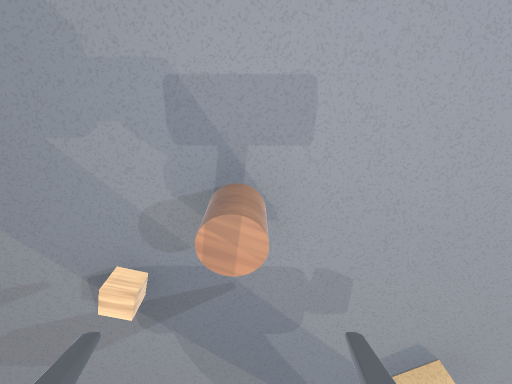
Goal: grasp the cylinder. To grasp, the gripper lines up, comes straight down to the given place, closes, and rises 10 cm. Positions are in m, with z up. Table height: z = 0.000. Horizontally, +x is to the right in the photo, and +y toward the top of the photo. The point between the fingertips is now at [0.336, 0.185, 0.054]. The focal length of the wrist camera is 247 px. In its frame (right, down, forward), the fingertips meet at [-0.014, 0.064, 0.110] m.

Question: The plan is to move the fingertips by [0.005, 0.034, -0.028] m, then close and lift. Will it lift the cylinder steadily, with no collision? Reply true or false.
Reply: true

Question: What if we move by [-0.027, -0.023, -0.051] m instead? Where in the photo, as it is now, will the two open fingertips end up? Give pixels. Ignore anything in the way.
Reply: [112, 288] and [274, 288]

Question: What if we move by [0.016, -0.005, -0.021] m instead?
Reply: [156, 303] and [360, 303]

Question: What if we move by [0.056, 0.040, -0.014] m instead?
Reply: [226, 241] and [475, 242]

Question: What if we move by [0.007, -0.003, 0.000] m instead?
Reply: [118, 339] and [360, 339]

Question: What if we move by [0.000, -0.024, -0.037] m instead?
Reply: [143, 306] and [319, 306]
